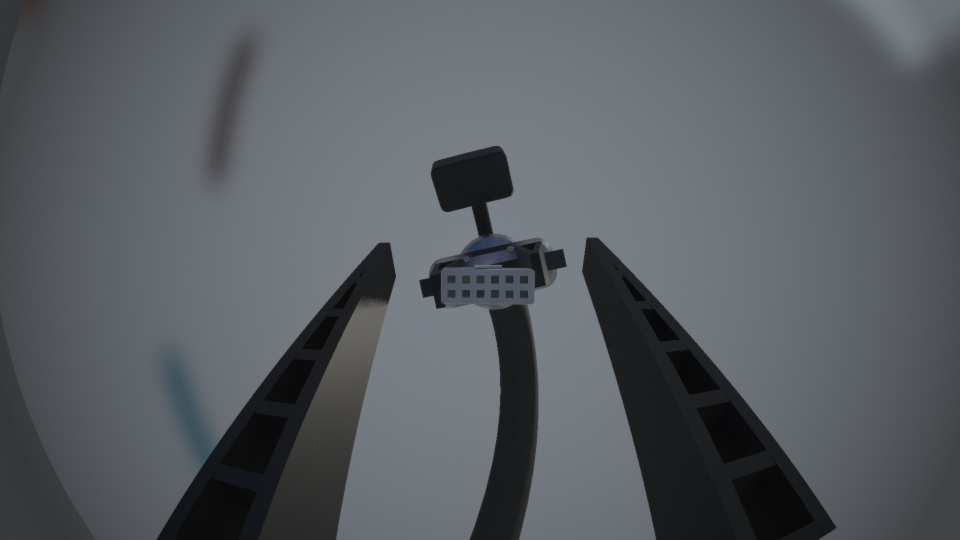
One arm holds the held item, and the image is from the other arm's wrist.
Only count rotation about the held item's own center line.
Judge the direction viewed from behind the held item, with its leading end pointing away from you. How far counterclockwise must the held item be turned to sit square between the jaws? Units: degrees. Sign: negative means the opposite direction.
-13

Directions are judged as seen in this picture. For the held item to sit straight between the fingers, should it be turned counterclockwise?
Yes

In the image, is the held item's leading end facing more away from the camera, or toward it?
Toward

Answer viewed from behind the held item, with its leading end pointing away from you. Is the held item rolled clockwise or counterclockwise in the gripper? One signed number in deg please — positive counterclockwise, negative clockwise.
13

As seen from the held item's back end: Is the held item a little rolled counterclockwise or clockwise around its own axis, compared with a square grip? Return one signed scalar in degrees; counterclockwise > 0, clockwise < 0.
13
